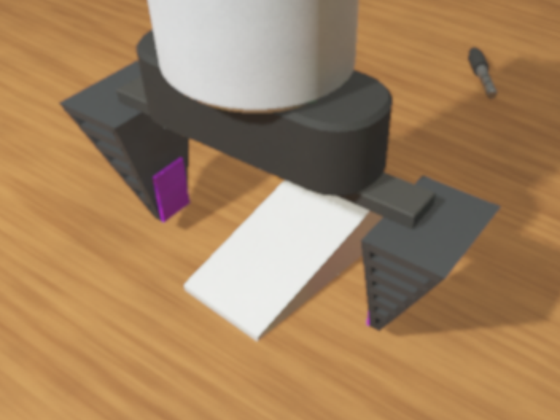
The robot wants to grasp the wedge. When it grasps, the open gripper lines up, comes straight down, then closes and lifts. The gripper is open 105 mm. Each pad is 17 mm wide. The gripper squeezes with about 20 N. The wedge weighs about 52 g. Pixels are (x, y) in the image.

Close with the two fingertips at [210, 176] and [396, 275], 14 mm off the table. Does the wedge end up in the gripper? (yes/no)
yes
